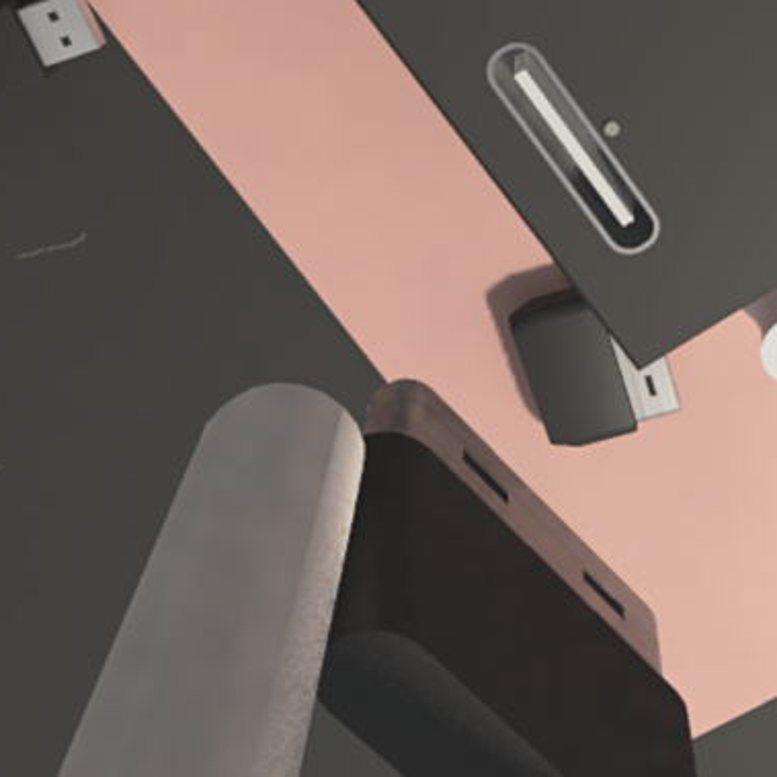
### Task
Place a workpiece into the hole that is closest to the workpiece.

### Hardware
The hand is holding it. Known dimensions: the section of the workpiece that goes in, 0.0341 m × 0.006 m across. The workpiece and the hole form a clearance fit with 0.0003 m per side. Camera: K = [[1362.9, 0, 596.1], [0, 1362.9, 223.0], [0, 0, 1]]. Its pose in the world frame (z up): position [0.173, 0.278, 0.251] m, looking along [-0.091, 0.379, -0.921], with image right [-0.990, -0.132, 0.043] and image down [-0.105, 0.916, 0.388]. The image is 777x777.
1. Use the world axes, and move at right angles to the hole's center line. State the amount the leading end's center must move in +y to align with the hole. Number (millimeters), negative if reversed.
-4.2
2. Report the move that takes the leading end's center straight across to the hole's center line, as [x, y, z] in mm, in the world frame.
[-6.8, -4.2, 0.0]
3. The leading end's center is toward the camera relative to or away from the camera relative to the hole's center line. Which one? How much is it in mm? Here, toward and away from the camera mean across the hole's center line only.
Away, 3.1 mm
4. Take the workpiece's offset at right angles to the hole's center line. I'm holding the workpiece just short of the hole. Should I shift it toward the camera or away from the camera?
I should shift it toward the camera.
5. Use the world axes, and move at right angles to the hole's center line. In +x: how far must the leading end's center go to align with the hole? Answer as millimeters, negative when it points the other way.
-6.8
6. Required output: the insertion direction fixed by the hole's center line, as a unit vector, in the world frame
[0.00, 0.00, -1.00]
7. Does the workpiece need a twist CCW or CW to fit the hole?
It needs a 5° twist CW.
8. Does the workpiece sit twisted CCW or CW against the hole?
It sits twisted 5° CCW.
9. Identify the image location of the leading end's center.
[518, 520]
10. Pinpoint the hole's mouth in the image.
[575, 151]
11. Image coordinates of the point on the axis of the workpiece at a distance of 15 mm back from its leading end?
[516, 638]
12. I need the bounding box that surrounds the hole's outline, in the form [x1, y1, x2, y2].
[484, 40, 661, 255]
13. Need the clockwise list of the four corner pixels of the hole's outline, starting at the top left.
[484, 67], [524, 40], [661, 231], [623, 255]
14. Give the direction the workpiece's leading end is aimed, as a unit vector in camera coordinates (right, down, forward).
[-0.04, -0.39, 0.92]
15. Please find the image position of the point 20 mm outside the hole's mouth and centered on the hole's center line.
[580, 205]
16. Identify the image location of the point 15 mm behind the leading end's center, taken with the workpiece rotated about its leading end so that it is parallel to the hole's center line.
[516, 638]
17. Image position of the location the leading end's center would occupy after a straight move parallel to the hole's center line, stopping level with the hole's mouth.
[523, 174]
